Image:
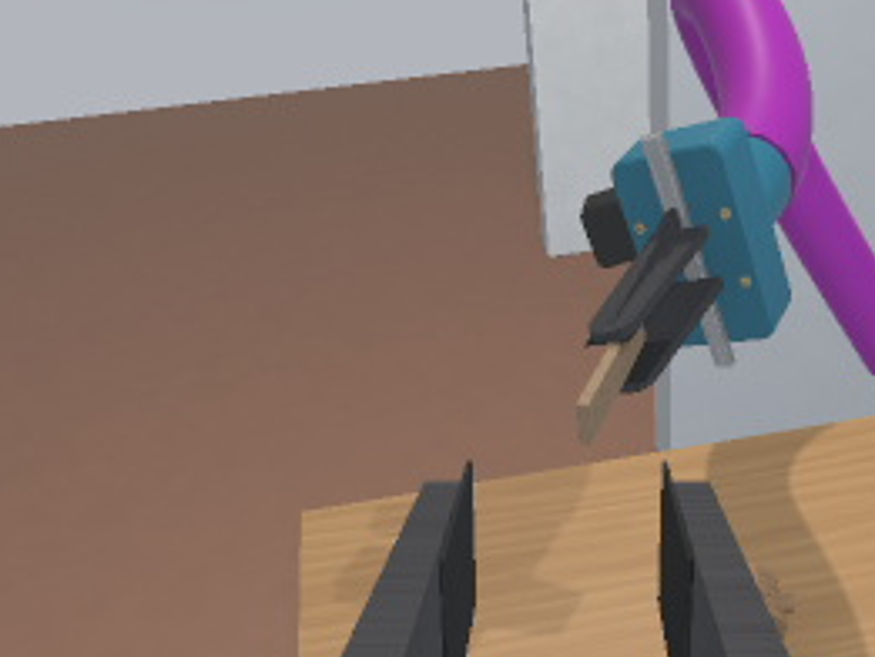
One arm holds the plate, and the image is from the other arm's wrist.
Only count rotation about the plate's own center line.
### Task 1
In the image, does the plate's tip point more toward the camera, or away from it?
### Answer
Toward
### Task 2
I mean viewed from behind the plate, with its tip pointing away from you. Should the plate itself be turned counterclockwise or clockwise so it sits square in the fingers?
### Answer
Clockwise
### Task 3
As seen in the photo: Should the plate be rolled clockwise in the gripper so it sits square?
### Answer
No
